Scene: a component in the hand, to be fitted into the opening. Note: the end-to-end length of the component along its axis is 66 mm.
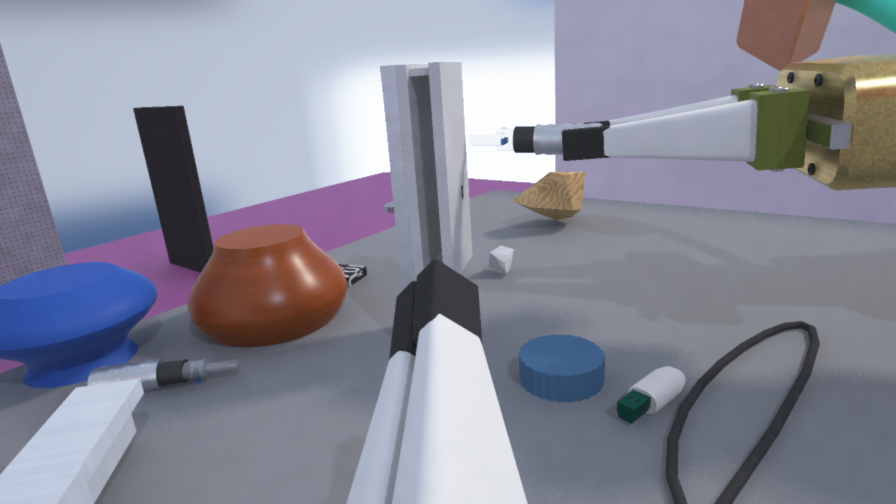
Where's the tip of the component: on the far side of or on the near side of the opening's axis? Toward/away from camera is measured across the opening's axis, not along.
far side
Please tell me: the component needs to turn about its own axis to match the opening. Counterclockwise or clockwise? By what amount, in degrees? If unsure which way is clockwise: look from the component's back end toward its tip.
Can't tell exactly from this view: somewhere between 10° clockwise and 29° counterclockwise. A closer look or another angle would help.
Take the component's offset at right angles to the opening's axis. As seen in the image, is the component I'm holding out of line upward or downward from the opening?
upward
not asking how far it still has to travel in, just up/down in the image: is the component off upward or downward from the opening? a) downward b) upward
b
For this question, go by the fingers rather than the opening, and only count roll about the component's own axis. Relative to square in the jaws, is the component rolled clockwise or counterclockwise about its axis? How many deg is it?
Unclear from this view: probably between 33° clockwise and 7° counterclockwise. I'd look again from closer, or from another side.
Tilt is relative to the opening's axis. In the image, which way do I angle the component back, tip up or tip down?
Tip down
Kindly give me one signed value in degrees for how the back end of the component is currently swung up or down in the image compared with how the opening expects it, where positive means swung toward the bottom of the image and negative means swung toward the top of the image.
+2°
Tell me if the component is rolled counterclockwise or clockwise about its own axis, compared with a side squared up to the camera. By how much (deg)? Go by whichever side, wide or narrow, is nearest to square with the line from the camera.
Hard to tell from this view: probably between 16° clockwise and 24° counterclockwise. A closer look or another angle would help.
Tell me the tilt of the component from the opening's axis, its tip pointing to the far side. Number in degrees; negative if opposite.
9
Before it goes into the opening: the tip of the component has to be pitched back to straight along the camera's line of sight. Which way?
Toward the lens
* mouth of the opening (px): (462, 192)
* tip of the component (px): (469, 139)
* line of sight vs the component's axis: 68°
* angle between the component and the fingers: 10°
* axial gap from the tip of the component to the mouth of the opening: 1.8 mm
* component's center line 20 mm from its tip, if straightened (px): (508, 138)
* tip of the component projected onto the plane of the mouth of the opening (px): (466, 140)
